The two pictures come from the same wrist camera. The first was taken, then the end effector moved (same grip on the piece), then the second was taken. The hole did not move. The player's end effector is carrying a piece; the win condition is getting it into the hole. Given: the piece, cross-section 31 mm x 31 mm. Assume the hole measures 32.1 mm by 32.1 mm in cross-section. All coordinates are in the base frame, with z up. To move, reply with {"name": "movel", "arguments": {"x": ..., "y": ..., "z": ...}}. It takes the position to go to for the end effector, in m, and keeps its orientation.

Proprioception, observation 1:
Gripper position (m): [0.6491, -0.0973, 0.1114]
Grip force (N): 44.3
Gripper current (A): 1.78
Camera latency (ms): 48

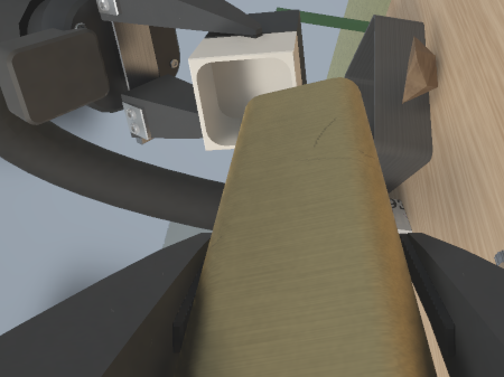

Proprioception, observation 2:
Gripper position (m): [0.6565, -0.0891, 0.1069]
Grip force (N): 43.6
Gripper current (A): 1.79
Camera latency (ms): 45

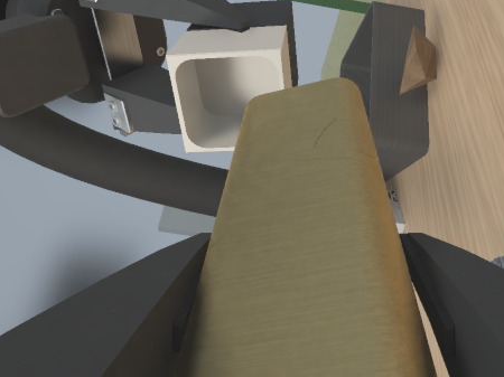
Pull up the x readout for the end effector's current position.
0.6565
